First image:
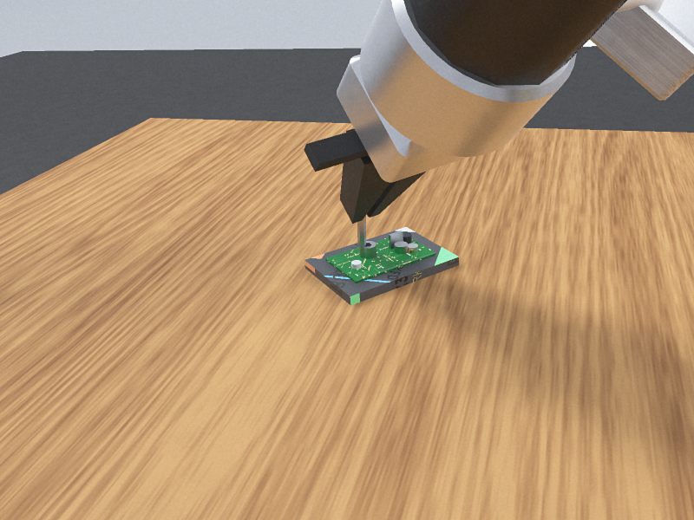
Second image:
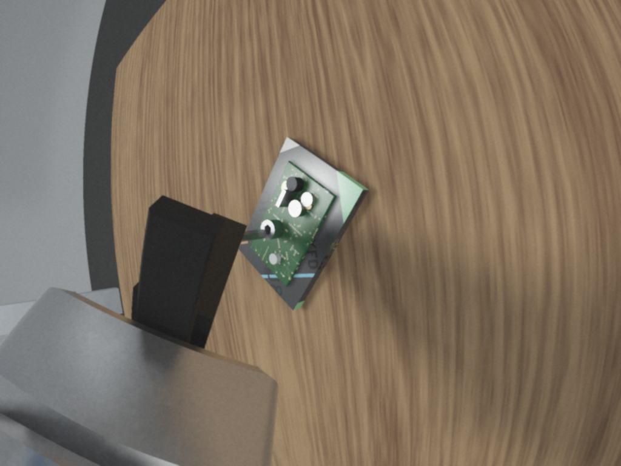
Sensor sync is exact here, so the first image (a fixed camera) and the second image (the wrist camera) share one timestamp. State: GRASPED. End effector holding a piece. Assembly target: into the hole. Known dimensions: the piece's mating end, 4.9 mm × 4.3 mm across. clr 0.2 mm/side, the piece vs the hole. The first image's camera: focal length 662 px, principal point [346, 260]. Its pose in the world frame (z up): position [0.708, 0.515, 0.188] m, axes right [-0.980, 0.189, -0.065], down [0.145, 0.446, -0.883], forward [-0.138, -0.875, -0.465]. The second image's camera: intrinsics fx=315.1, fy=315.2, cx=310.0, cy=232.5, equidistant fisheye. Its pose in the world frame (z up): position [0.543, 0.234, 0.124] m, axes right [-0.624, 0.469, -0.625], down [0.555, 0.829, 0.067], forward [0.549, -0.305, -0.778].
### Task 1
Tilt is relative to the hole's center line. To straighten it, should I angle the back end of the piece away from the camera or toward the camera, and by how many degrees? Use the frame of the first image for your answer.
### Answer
Away from the camera, 3.1 degrees
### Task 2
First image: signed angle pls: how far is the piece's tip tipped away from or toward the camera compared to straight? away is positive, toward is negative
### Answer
+3.1°
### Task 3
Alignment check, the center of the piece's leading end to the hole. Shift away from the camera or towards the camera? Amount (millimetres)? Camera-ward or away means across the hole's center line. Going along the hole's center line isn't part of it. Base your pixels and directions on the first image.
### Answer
away, 0.6 mm
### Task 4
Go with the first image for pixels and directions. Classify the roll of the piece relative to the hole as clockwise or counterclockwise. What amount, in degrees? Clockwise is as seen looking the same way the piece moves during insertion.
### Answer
Unclear from this view: somewhere between 17.0° clockwise and 11.0° counterclockwise. A closer look or another angle would help.
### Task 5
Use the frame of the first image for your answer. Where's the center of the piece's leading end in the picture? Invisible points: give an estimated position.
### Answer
[361, 245]
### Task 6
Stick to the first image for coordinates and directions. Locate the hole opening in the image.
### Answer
[367, 244]
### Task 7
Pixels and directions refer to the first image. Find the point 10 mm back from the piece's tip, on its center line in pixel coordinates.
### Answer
[361, 229]
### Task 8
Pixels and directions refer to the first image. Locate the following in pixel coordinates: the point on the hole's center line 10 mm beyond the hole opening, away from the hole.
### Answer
[366, 229]
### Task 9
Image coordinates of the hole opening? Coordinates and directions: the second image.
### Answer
[267, 229]
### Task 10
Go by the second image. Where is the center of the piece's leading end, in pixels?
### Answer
[263, 233]
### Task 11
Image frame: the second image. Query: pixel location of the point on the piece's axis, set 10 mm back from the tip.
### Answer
[249, 235]
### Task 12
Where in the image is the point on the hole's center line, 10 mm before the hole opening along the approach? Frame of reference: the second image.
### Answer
[252, 231]
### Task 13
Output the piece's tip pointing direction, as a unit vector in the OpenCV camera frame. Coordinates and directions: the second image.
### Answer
[0.57, -0.10, 0.81]
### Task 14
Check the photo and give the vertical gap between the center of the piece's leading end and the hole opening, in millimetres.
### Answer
0.3 mm
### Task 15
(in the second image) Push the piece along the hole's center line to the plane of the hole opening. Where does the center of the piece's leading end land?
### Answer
[263, 233]
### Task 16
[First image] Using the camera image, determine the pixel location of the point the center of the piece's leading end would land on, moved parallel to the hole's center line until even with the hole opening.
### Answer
[362, 245]
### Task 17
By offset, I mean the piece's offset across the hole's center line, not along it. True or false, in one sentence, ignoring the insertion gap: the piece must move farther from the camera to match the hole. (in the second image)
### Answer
False, it must not move farther from the camera.
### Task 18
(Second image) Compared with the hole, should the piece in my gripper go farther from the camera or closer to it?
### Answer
It should go closer to the camera.
